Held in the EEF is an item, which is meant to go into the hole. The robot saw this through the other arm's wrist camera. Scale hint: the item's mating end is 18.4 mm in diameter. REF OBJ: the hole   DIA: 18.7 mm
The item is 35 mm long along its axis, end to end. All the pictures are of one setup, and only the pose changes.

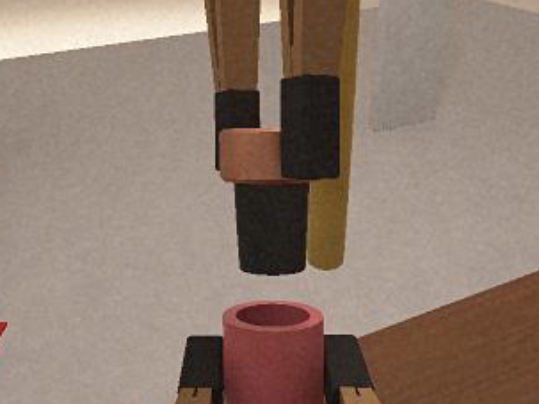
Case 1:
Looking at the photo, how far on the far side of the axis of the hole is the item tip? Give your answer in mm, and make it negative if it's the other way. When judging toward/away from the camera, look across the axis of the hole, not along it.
0
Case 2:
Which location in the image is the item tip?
[272, 267]
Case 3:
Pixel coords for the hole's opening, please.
[272, 314]
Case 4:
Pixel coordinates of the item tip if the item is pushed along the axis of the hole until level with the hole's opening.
[272, 314]
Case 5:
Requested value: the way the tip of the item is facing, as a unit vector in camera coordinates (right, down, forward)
[0.01, 1.00, 0.04]

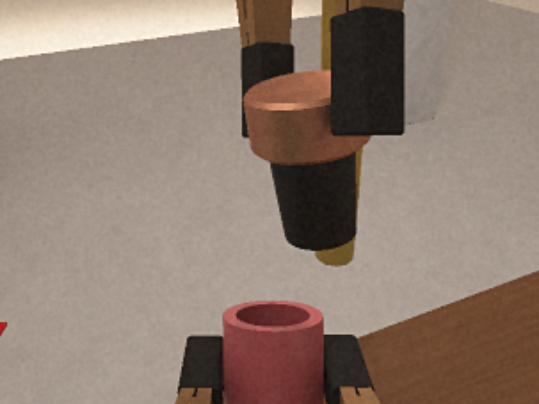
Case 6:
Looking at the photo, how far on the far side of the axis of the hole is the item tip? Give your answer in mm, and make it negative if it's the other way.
-10
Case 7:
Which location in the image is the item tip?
[320, 231]
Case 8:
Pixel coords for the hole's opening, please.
[272, 314]
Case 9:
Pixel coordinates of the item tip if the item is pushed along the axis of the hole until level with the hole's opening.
[321, 328]
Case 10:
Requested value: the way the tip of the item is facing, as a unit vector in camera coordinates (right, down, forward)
[0.15, 0.91, 0.37]

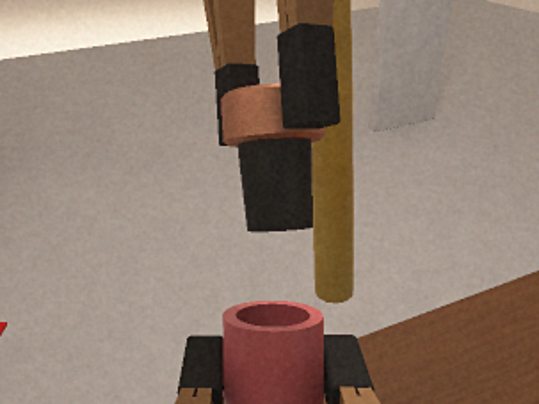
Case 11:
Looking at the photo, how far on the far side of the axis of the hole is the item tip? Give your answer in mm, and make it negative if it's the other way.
1
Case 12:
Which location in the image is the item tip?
[280, 229]
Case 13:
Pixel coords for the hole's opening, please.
[272, 314]
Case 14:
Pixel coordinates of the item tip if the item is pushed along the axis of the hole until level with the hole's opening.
[280, 313]
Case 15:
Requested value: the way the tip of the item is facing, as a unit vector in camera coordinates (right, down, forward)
[0.06, 1.00, -0.06]

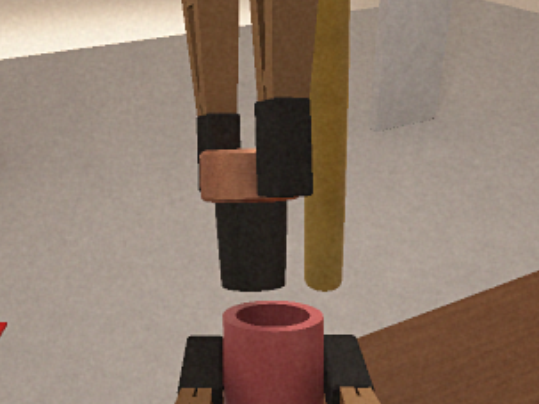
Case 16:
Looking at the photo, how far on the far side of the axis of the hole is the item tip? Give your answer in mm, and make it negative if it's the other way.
4
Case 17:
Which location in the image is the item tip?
[253, 284]
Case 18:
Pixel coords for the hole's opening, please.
[272, 314]
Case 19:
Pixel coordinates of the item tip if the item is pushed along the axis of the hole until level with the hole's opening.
[253, 310]
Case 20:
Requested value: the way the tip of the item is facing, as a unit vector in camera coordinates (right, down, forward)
[0.03, 1.00, 0.00]

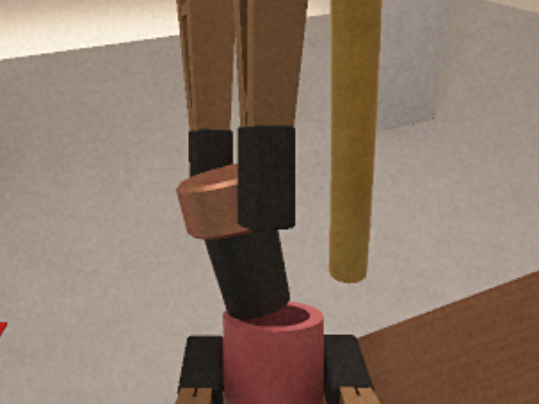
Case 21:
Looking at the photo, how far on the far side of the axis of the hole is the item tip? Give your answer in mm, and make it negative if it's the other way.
2
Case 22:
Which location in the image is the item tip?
[258, 303]
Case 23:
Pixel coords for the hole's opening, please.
[272, 314]
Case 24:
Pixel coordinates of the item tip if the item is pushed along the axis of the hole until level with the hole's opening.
[258, 312]
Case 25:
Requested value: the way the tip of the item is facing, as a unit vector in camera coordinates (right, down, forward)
[0.24, 0.96, 0.14]

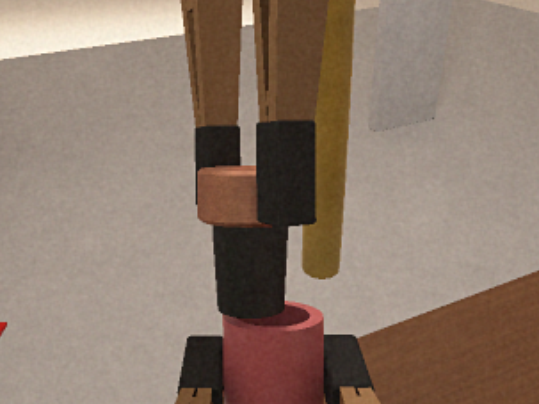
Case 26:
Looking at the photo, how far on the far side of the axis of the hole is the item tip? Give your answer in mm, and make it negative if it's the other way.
-2
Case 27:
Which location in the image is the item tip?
[250, 308]
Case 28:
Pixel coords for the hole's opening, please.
[272, 314]
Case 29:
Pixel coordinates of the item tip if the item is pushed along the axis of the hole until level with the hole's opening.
[251, 317]
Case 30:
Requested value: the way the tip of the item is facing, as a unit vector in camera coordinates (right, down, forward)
[0.01, 1.00, 0.04]

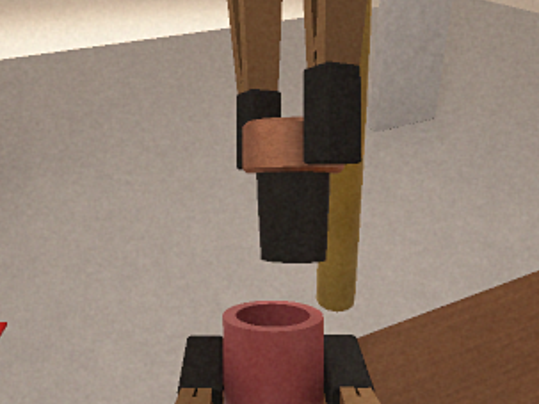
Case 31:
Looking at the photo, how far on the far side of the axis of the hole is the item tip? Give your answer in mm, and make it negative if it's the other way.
2
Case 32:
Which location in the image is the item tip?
[293, 259]
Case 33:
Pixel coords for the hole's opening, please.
[272, 314]
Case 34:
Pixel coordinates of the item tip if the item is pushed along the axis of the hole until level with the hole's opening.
[293, 311]
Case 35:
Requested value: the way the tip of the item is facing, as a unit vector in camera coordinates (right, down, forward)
[0.00, 1.00, -0.05]

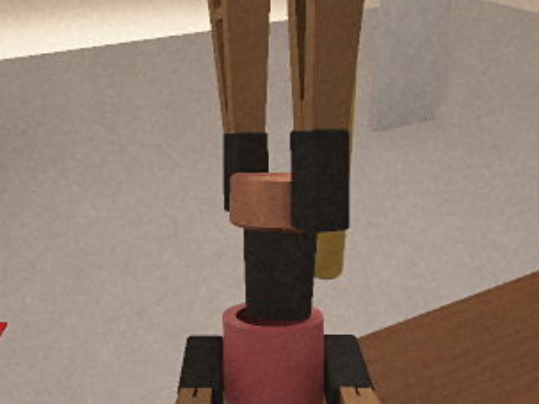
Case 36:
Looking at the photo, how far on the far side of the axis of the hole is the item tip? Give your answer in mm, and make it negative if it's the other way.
2
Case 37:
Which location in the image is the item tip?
[278, 311]
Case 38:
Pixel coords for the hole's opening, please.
[272, 314]
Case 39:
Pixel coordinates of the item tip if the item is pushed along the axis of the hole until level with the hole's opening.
[278, 312]
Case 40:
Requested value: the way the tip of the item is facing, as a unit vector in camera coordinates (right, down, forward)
[-0.02, 1.00, 0.03]
